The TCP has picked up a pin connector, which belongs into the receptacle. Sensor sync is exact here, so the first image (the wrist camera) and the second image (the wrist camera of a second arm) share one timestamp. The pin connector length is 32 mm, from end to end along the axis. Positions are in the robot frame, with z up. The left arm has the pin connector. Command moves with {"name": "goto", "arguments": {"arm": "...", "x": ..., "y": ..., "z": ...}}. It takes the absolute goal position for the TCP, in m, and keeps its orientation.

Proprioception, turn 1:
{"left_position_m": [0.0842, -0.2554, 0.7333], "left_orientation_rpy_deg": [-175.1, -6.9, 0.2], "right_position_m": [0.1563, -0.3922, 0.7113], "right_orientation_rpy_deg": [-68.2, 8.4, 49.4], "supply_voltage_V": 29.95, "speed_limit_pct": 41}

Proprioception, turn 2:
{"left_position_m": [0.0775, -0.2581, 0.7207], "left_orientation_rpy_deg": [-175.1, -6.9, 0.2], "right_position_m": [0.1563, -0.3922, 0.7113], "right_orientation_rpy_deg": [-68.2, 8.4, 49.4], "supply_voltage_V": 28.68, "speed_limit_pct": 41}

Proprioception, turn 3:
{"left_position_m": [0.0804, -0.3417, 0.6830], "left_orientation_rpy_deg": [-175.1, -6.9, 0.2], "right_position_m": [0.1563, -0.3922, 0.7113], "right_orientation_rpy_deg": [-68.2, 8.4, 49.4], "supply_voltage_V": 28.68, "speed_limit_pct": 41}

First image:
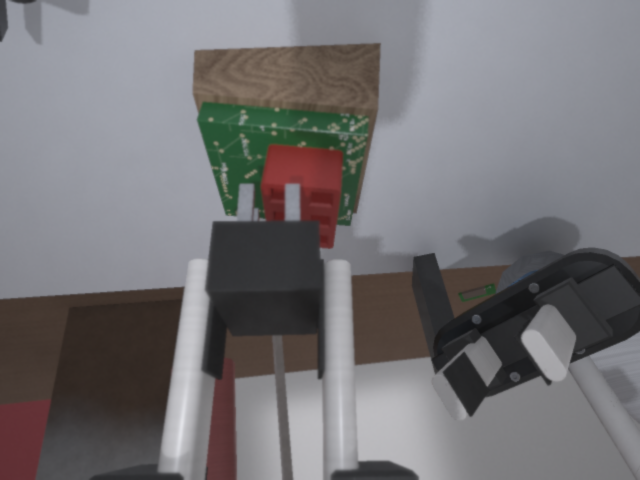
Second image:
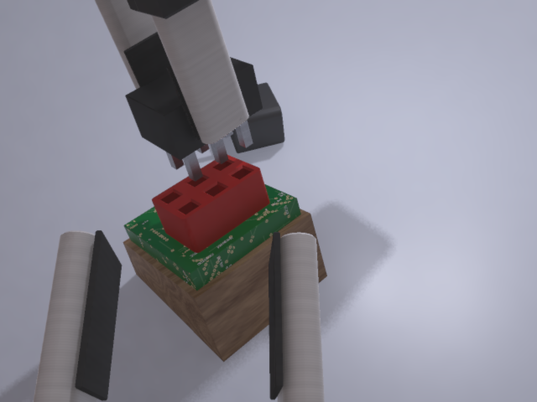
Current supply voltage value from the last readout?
28.68 V
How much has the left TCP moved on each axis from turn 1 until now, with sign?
[-0.0038, -0.0863, -0.0503]
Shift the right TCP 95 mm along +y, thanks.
{"name": "goto", "arguments": {"arm": "right", "x": 0.1563, "y": -0.2972, "z": 0.7113}}
